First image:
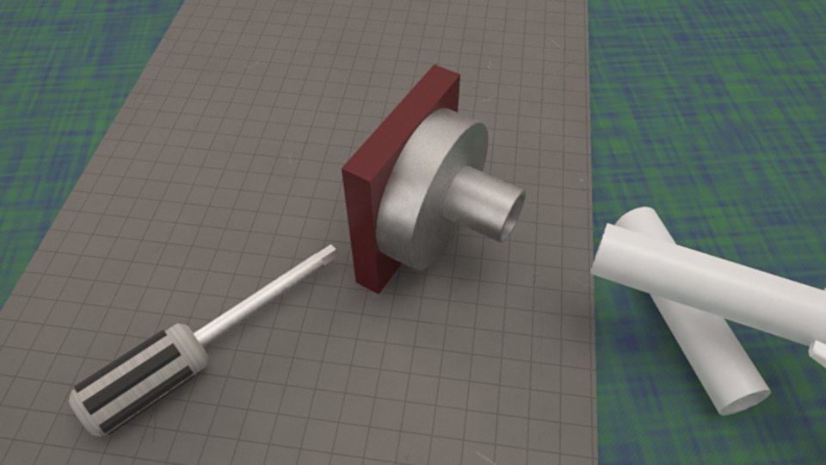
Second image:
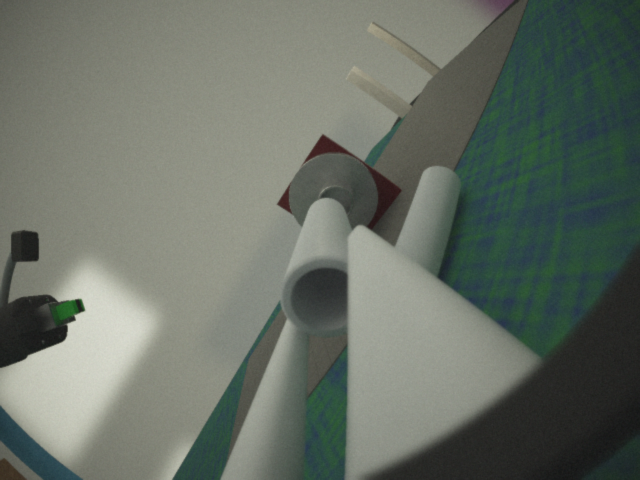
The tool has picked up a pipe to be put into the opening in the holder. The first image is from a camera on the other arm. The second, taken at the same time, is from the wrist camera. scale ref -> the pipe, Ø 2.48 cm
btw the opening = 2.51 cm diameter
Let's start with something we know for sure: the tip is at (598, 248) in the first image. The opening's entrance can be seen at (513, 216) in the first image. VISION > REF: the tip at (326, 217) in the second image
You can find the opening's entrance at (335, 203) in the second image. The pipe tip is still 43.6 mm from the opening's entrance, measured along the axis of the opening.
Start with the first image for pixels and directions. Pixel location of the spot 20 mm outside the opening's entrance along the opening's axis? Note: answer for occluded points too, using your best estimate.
(550, 233)
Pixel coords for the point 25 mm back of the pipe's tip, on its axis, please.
(652, 265)
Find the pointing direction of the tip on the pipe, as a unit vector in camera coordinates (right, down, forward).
[-0.92, -0.31, 0.24]
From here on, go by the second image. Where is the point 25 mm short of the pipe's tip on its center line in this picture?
(326, 226)
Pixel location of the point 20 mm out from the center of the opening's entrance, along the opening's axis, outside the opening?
(334, 210)
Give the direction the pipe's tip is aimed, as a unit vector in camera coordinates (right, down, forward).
[0.02, -0.27, 0.96]
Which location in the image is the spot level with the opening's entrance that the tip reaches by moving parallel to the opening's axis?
(330, 200)
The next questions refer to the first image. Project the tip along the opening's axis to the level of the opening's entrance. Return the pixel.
(514, 211)
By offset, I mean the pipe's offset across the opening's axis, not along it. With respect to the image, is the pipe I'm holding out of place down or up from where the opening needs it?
up
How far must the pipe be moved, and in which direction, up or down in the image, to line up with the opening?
3 mm down
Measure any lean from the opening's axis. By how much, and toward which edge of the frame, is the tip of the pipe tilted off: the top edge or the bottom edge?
6.1° toward the bottom edge
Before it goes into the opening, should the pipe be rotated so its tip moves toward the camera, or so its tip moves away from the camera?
It should be rotated so its tip moves away from the camera.
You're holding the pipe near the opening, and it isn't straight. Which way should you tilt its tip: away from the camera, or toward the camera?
away
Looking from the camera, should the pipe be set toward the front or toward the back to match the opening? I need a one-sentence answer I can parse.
It should be set toward the back.
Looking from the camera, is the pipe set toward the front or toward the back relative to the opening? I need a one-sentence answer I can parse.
It is set toward the front.
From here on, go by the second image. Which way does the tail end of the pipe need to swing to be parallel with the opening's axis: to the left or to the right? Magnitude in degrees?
4.0 deg left
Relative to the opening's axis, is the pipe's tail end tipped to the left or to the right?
Right
